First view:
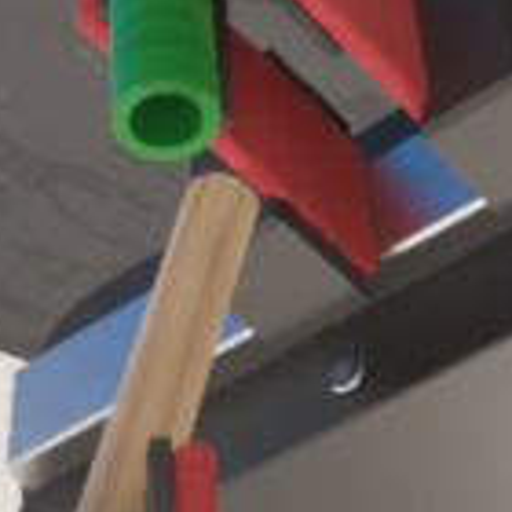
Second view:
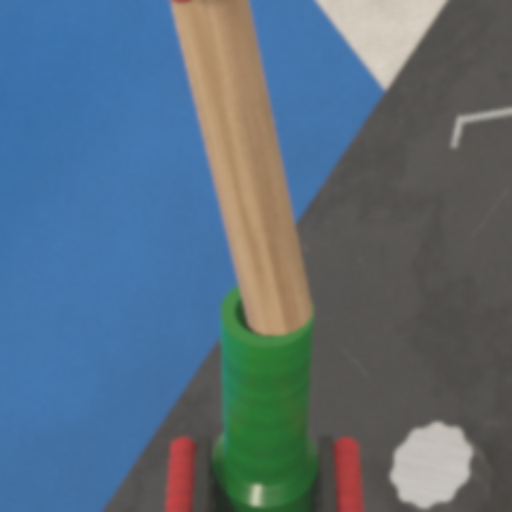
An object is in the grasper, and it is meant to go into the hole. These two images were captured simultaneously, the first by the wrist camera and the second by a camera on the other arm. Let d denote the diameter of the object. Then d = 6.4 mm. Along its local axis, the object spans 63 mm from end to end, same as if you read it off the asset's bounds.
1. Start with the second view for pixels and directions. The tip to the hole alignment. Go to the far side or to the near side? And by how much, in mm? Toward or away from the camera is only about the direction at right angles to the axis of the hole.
6.1 mm to the far side

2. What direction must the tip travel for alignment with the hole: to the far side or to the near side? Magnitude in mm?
6.1 mm to the far side

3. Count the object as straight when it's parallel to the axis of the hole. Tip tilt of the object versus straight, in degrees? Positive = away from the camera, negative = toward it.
-11°

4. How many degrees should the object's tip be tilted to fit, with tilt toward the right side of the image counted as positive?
-11°
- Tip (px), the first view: [222, 200]
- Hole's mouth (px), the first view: [165, 121]
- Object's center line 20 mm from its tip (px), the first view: [169, 365]
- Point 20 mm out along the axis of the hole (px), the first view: [173, 285]
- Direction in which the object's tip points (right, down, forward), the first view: [0.26, -0.58, 0.77]
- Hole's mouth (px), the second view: [267, 310]
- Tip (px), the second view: [279, 314]
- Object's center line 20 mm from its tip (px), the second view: [240, 136]
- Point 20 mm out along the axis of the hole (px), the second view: [268, 166]
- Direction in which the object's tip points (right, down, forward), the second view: [0.18, 0.86, 0.48]
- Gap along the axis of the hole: 6.3 mm
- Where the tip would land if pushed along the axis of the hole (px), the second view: [279, 356]
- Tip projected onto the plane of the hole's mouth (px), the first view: [218, 151]

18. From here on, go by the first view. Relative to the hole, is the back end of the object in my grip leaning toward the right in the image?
No

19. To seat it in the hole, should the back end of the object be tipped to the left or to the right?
right

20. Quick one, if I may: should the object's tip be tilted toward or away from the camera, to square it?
Toward
